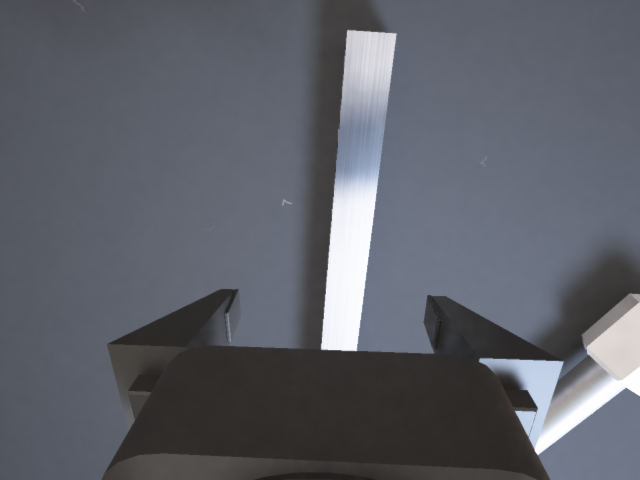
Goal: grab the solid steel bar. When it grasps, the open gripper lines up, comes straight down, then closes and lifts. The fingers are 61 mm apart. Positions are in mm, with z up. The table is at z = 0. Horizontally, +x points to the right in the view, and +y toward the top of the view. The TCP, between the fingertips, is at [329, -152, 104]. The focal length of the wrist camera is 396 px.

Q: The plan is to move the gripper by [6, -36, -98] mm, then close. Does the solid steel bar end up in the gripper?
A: Yes.
